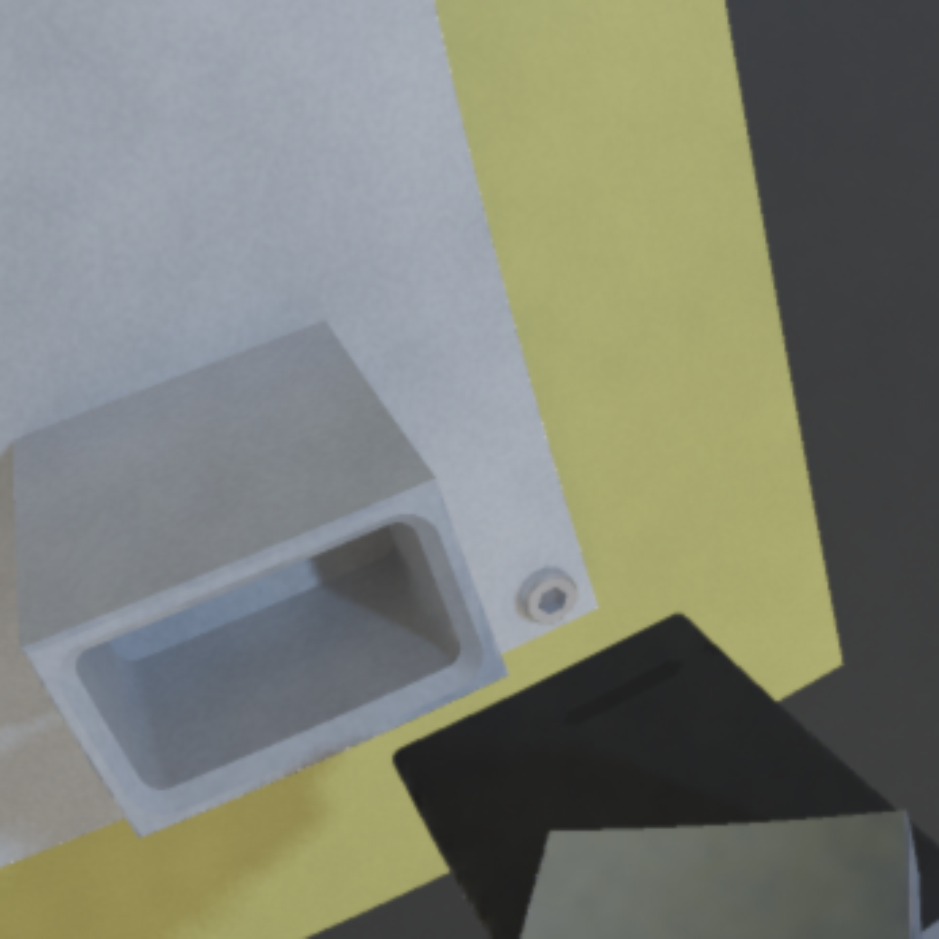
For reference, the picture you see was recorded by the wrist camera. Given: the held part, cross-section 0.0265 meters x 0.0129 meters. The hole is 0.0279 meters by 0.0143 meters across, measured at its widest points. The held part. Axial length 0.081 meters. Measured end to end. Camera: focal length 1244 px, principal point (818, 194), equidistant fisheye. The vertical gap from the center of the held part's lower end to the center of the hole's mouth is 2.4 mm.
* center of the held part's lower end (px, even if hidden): (557, 731)
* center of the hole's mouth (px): (277, 672)
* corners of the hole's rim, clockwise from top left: (68, 667), (416, 523), (472, 668), (153, 807)
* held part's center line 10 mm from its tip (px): (613, 803)
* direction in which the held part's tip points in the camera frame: [-0.57, -0.22, 0.79]
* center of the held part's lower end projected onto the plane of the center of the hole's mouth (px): (545, 715)
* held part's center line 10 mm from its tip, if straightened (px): (612, 804)

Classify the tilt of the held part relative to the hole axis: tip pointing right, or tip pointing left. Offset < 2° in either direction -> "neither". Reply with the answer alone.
neither

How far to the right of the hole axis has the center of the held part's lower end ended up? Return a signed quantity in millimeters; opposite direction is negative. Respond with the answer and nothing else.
16.9

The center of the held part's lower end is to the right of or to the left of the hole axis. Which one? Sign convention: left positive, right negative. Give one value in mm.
-16.9

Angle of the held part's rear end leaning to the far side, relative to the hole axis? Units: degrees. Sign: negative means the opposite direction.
-1

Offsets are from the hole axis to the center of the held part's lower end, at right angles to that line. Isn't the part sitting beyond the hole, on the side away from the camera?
Yes

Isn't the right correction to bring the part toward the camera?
Yes

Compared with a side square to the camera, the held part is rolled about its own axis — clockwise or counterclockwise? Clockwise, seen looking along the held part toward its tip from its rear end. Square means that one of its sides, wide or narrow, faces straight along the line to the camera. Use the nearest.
clockwise
